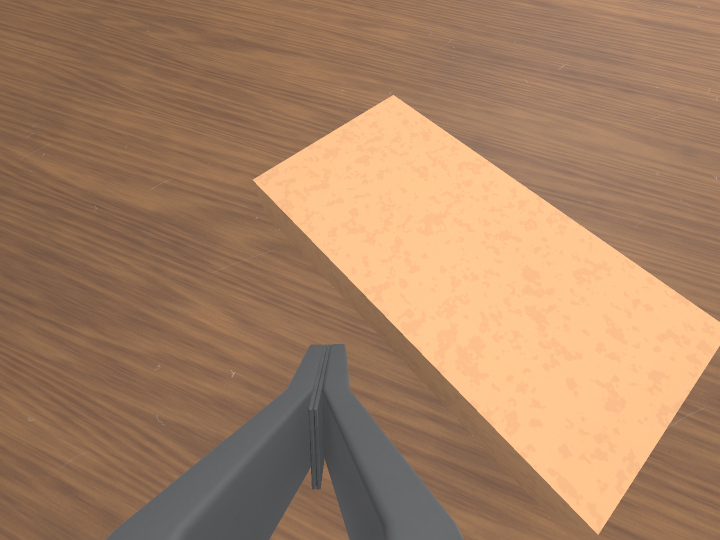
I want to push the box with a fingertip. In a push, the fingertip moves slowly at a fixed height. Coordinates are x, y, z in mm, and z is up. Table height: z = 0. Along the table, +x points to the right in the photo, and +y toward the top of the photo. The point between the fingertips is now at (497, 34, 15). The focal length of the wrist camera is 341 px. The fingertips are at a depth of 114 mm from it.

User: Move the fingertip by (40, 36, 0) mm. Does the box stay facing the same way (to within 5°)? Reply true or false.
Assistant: true

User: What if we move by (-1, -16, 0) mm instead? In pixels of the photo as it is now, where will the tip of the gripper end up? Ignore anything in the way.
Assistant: (323, 427)

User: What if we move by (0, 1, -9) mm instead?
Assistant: (330, 374)

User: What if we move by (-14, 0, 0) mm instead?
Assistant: (286, 372)
